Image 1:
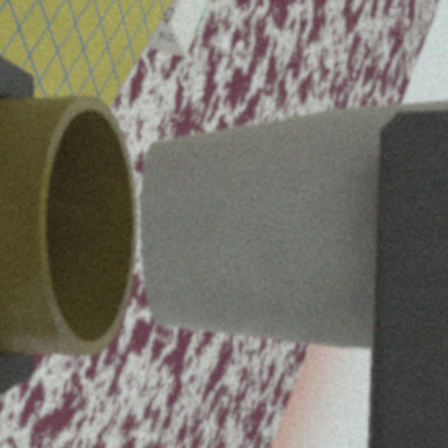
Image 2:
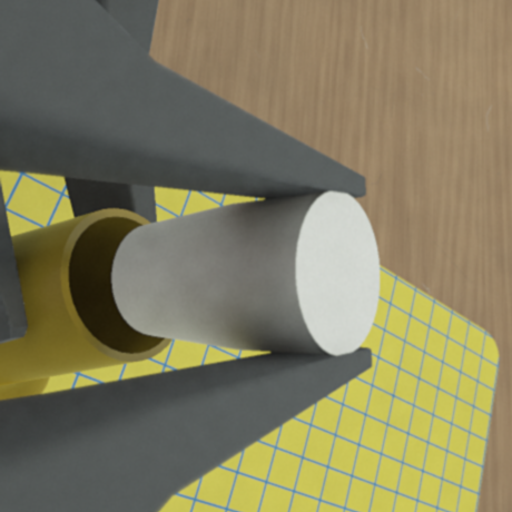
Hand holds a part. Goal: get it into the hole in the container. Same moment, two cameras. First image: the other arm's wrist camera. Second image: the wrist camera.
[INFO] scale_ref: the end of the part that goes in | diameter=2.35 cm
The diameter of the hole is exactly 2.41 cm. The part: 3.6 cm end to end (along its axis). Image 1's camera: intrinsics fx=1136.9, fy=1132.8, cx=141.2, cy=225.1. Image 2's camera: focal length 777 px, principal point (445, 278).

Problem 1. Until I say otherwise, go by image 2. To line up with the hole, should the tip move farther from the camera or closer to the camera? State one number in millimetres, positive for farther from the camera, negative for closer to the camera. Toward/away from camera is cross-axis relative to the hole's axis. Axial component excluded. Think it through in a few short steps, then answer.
Image 2: tip at (155, 279), hole at (128, 284)
Image 1: tip at (158, 233), hole at (93, 225)
Let g be the gap along the axis, d the offset away from image 2's camera, and s the offset downward in image 2
s ≈ 0.2 mm
In image 2 it looks 4.3 mm out along the axis: 0.7 g + 0.72 d = 4.3
In image 1 it looks 6.5 mm out along the axis: 0.93 g - 0.04 d + 0.37 s = 6.5
Solving: g = 6.9 mm, d = -0.7 mm
=> +0.7

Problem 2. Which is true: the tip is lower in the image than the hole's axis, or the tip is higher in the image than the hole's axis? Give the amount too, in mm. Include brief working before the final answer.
Tip at (155, 279), hole at (128, 284)
Gap along the axis ≈ 6.9 mm
Pushed straight in, it lands at (125, 286)
Its miss has a component of 1.2 px down in the image
Scale that way ≈ 5.8 px/mm
Offset = 1.2 / 5.8 = 0.2 mm
=> Lower, 0.2 mm

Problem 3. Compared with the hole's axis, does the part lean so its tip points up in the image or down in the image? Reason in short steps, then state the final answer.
Tip at (155, 279)
30 mm back along its center line: (306, 274)
If it were straight, that would be at (300, 246)
The difference has a component of 28.9 px down in the image
At about 6.52 px/mm, that's 28.9 / 6.52 = 4.4 mm
Its rear end leans asin(4.4 / 30) = 8° that way, so its tip points up in the image
=> Up

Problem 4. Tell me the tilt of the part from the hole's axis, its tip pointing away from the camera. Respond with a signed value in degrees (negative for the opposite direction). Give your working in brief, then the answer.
If it were straight, the part would be seen about 46° from end-on
It's seen about 47° from end-on
Its rear end leans 47 - 46 = 1° farther from the camera, so its tip points closer to the camera
=> -1

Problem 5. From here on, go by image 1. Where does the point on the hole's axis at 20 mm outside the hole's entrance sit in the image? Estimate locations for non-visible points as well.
(284, 225)

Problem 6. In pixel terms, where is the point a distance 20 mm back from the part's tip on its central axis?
(358, 228)

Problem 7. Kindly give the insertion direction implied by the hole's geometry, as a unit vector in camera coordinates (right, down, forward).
[-0.94, 0.00, 0.33]

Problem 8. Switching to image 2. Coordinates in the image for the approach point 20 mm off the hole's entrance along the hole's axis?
(217, 263)

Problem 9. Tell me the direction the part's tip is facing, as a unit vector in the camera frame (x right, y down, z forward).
[-0.92, 0.03, 0.38]

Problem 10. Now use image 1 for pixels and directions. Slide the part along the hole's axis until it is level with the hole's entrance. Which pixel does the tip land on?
(94, 233)
